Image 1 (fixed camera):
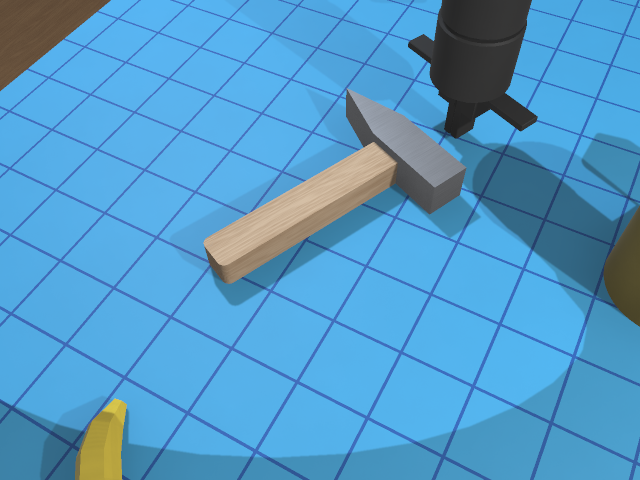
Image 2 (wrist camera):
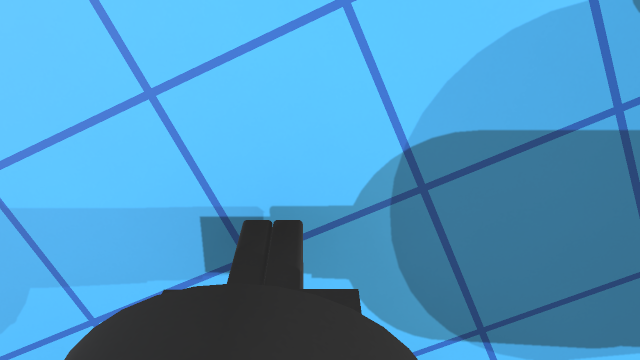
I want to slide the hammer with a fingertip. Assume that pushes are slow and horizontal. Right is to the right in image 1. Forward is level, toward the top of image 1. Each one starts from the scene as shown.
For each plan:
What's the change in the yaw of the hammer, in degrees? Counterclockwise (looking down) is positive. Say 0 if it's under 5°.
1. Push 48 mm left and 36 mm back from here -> 0
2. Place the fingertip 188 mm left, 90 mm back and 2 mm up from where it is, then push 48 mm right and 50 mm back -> 23
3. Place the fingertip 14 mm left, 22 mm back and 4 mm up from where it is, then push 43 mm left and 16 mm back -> 0
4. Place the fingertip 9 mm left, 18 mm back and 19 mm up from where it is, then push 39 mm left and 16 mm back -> 0
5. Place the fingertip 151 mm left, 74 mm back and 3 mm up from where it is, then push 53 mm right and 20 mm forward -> 11
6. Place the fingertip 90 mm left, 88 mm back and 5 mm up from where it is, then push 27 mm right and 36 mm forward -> -13
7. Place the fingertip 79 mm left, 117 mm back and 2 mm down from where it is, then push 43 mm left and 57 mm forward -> -29
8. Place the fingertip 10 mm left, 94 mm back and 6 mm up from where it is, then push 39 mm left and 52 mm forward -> 0
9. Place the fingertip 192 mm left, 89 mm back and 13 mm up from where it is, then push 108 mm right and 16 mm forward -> 33
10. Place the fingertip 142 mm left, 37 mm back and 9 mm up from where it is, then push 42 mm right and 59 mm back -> 30
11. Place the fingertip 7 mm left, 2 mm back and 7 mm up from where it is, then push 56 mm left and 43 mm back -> 0
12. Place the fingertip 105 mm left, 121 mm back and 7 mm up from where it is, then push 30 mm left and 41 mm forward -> -19
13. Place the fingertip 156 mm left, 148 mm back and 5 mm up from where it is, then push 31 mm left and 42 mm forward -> -16
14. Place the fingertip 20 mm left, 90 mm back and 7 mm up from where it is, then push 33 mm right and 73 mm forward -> 23
